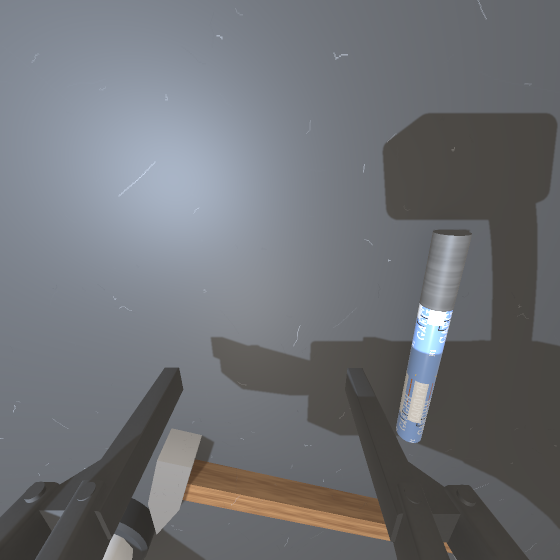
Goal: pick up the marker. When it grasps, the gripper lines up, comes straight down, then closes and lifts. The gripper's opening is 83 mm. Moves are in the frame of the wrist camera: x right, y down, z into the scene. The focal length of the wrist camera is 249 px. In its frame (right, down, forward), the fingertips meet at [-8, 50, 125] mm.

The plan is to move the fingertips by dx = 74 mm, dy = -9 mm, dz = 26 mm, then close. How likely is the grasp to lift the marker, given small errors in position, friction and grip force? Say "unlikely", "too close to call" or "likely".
likely

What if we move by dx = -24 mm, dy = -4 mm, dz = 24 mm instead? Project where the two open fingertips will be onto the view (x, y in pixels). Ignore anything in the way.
[156, 356] and [294, 356]

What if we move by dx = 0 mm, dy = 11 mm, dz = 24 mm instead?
[197, 382] and [335, 382]
